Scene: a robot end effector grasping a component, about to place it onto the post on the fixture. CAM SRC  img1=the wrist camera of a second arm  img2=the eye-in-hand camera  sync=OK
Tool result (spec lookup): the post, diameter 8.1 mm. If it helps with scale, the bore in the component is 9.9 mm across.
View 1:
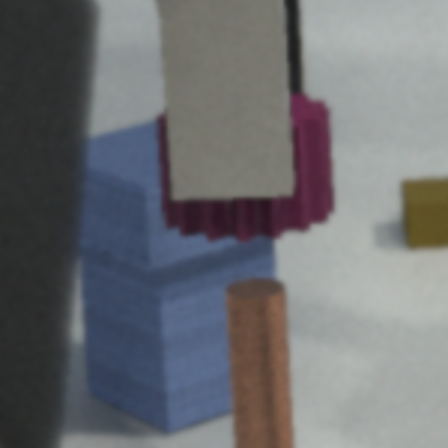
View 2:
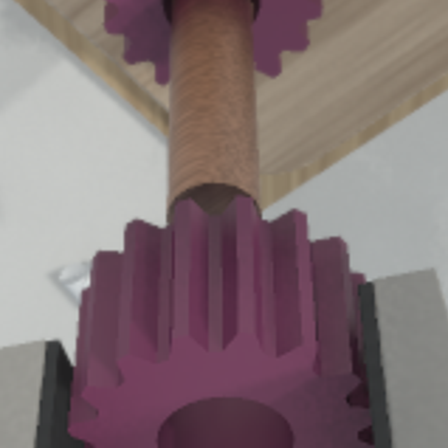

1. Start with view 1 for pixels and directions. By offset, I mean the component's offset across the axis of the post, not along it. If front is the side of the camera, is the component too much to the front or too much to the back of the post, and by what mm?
Too much to the front, 0.7 mm.
